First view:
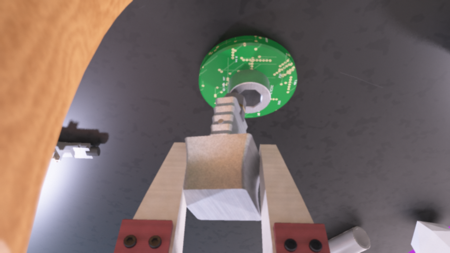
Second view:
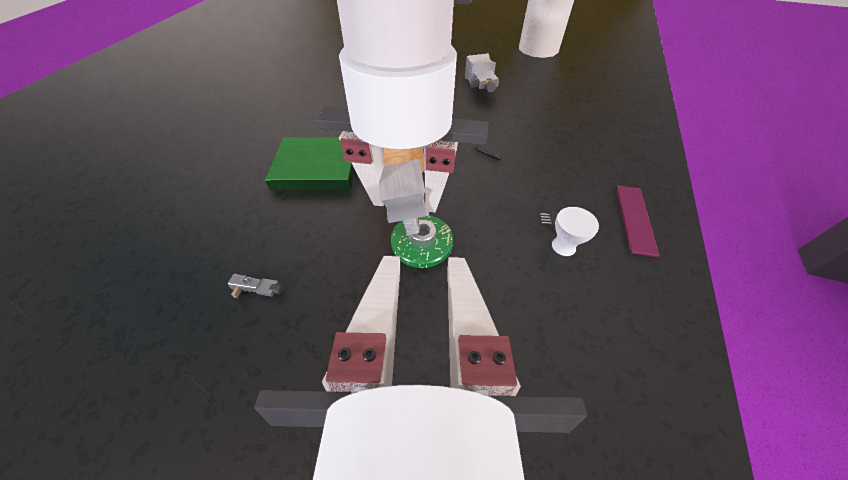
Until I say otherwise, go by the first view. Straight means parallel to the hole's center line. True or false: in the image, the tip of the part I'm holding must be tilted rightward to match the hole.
False
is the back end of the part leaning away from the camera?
yes
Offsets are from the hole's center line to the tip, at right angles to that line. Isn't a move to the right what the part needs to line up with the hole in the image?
Yes
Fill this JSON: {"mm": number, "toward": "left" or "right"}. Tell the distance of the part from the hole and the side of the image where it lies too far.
{"mm": 8.0, "toward": "left"}
